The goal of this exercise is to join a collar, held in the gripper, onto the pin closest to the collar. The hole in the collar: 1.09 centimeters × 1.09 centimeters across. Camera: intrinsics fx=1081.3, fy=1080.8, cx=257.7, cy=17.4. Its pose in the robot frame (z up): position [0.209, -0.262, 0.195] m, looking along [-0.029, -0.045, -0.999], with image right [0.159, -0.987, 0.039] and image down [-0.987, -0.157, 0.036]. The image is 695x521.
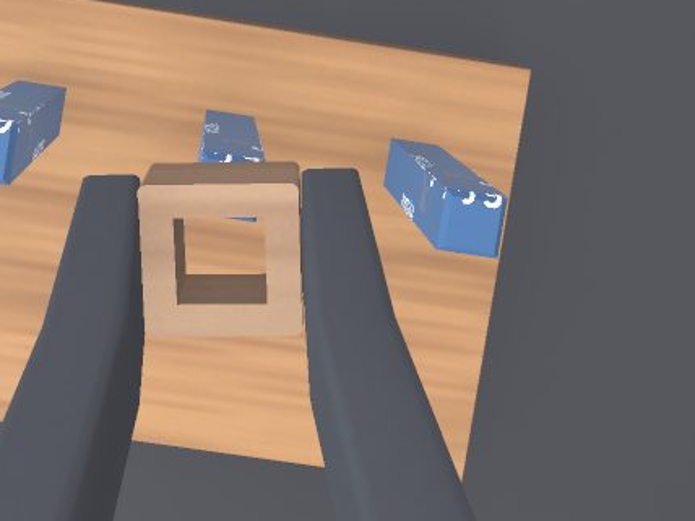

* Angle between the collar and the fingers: 29 degrees
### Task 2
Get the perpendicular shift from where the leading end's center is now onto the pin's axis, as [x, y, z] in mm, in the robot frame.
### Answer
[3.6, 0.0, 0.0]
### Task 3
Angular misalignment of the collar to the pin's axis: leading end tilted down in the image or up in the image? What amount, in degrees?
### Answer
Up, 7 degrees
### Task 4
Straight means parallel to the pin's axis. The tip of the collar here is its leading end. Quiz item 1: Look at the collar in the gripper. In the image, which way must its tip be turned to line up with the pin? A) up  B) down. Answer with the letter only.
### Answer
B
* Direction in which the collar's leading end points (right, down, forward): [0.05, -0.16, 0.99]
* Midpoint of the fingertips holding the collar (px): (223, 219)
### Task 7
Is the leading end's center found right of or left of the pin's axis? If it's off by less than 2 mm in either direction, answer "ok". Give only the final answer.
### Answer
ok
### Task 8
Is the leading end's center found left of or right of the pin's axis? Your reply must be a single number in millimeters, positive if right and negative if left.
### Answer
-0.5
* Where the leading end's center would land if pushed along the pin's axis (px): (225, 213)
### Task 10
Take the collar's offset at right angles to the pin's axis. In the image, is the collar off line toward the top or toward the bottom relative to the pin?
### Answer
Toward the bottom
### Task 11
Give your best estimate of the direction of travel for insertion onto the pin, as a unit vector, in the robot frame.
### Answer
[0.00, 0.00, -1.00]
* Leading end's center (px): (226, 233)
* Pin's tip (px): (229, 187)
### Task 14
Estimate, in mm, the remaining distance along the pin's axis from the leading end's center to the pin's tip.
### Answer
Can't tell exactly when looking along the axis: probably 4 to 20 mm. A look from the side would help.
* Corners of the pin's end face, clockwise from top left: (208, 158), (259, 166), (250, 216), (200, 209)
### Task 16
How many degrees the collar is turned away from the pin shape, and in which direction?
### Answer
11° counterclockwise
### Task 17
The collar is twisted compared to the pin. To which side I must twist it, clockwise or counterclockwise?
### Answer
Clockwise
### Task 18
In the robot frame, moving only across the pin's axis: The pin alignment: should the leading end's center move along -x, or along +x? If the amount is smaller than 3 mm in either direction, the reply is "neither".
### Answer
+x
